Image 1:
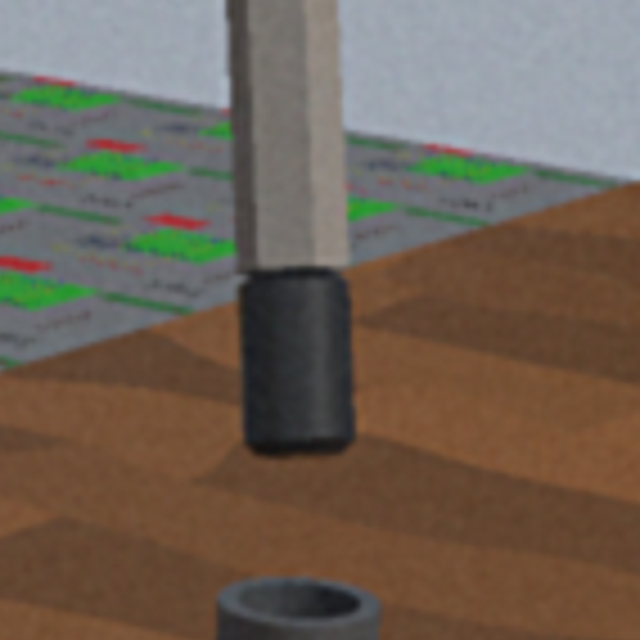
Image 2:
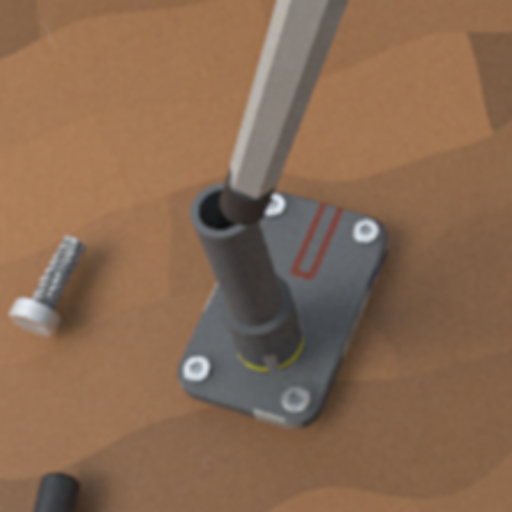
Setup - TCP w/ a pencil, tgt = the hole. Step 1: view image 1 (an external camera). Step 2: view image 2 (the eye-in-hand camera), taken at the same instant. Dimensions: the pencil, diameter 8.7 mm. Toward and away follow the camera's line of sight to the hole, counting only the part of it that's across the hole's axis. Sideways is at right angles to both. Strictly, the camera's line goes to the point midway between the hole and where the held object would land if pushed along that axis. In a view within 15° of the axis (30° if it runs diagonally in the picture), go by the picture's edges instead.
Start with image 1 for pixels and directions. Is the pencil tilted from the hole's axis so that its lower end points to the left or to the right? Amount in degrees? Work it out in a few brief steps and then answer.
Lower end at [300, 455]
20 mm back along its center line: [289, 194]
If it were straight, that would be at [314, 197]
The difference has a component of 25.0 px to the left
At about 13.24 px/mm, that's 25.0 / 13.24 = 1.9 mm
Its back end leans asin(1.9 / 20) = 5° that way, so its lower end points to the right
=> 5 degrees right

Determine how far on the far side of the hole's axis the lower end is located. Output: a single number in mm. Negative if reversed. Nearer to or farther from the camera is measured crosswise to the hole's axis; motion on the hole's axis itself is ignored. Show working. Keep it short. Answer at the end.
Image 1: lower end at [300, 455], hole at [299, 600]
Image 2: lower end at [243, 205], hole at [222, 209]
Let g be the gap along the axis, d the offset away from image 1's camera, and s the offset to the right in image 1
s ≈ -0.5 mm
In image 1 it looks 11.0 mm out along the axis: 0.96 g + 0.3 d = 11.0
In image 2 it looks -0.6 mm out along the axis: 0.55 g - 0.75 d - 0.36 s = -0.6
Solving: g = 9.1 mm, d = 7.7 mm
=> 7.7

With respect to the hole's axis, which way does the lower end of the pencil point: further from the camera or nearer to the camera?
nearer

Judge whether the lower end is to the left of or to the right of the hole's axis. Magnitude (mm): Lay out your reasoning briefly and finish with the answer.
Lower end at [300, 455], hole at [299, 600]
Gap along the axis ≈ 9.1 mm
Pushed straight in, it lands at [293, 570]
Its miss has a component of 7.1 px to the left
Scale that way ≈ 13.2 px/mm
Offset = 7.1 / 13.2 = 0.5 mm
=> 0.5 mm left

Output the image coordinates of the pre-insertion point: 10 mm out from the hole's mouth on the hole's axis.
[306, 472]

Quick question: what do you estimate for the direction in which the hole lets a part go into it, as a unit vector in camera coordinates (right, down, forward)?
[-0.05, 0.96, 0.27]

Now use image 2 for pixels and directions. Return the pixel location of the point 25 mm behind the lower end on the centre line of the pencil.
[262, 149]

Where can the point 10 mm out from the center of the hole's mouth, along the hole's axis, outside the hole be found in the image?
[211, 181]

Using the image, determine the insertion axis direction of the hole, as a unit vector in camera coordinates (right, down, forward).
[0.01, 0.45, 0.89]

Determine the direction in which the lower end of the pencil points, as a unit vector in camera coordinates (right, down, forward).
[-0.29, 0.30, 0.91]

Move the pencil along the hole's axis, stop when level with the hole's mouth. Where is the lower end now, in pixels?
[251, 231]
